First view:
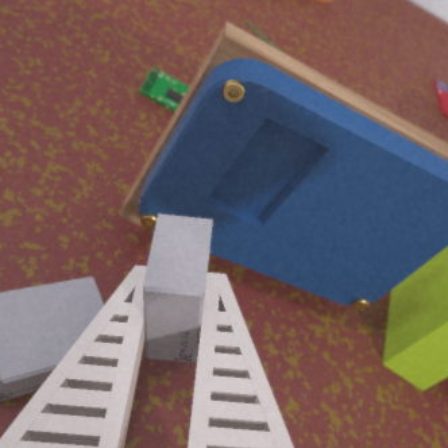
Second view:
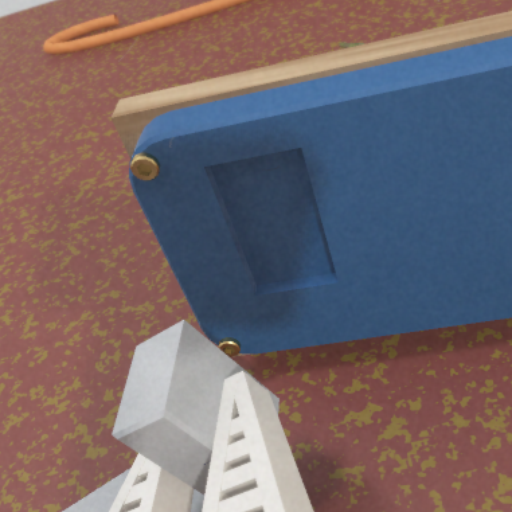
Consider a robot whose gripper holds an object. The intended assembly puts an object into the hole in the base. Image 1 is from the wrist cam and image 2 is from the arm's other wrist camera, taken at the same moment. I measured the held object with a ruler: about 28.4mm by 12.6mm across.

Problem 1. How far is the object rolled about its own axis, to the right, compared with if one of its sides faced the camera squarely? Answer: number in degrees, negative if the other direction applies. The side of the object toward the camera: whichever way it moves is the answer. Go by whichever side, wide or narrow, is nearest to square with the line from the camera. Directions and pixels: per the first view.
-4
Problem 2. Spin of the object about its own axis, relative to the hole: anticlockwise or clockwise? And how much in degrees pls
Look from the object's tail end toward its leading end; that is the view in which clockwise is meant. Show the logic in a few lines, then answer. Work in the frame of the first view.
Across its leading end, its midline runs from (161, 251) to (206, 256)
Matched to the hole, that would run from (163, 246) to (203, 261)
So it's rolled about 23° anticlockwise
=> anticlockwise, 23°
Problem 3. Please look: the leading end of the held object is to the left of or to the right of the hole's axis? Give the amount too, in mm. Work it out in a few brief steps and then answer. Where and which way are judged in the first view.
Leading end at (183, 253), hole at (263, 177)
Gap along the axis ≈ 25.9 mm
Pushed straight in, it lands at (194, 184)
Its miss has a component of 68.2 px to the left
Scale that way ≈ 3.55 px/mm
Offset = 68.2 / 3.55 = 19.2 mm
=> left, 19.2 mm
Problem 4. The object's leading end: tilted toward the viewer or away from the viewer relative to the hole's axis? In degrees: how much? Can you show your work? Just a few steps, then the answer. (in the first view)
Leading end at (183, 253)
20 mm back along its center line: (173, 322)
If it were straight, that would be at (173, 322)
The difference has a component of 0.0 px away from the viewer
At about 2.49 px/mm, that's 0.0 / 2.49 = 0.0 mm
Its tail end leans asin(0.0 / 20) = 0° that way
=> 0°
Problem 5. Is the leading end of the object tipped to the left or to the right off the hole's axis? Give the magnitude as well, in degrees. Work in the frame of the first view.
0°
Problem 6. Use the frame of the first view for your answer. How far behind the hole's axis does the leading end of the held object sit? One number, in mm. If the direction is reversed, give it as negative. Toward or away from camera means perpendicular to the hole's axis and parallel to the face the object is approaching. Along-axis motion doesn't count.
+5.0
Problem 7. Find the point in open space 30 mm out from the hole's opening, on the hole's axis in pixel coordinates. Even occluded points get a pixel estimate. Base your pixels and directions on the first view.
(262, 260)
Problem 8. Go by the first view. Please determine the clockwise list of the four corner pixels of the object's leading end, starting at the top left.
(162, 214), (209, 219), (203, 288), (161, 284)
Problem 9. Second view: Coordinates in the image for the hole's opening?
(276, 228)
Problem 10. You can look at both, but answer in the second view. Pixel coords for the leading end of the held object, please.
(210, 370)
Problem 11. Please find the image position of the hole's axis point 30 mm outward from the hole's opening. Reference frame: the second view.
(266, 331)
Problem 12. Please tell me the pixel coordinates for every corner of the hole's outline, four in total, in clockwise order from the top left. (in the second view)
(204, 167), (301, 147), (338, 282), (255, 295)
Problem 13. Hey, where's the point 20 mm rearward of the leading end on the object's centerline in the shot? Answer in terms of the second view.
(196, 455)
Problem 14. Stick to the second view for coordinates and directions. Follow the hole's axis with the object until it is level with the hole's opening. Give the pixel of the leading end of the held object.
(225, 283)
